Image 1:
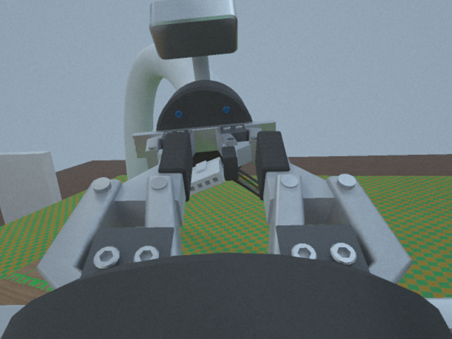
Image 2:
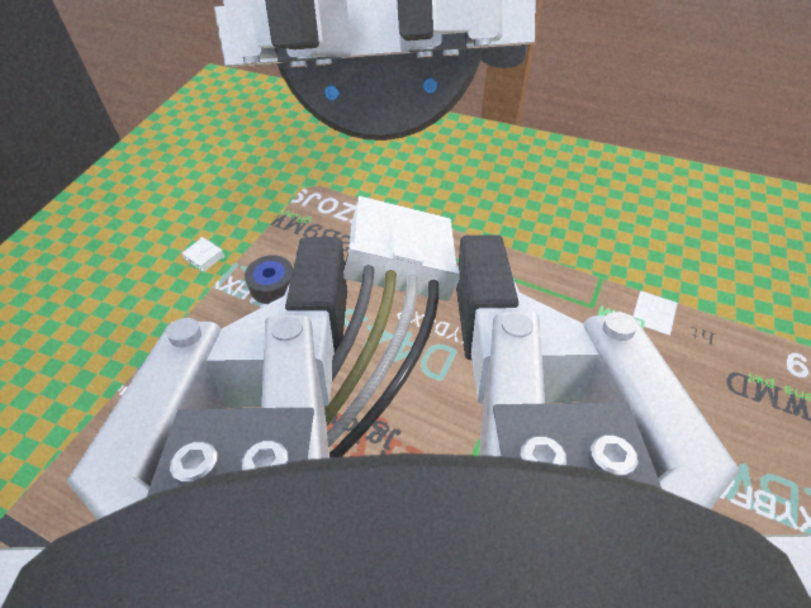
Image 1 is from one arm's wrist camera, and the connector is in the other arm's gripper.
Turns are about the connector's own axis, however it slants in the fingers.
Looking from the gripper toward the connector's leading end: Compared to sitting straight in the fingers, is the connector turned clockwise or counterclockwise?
Clockwise
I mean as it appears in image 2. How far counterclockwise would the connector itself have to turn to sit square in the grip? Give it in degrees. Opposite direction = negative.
17
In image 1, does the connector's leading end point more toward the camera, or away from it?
Toward
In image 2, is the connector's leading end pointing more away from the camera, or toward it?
Away
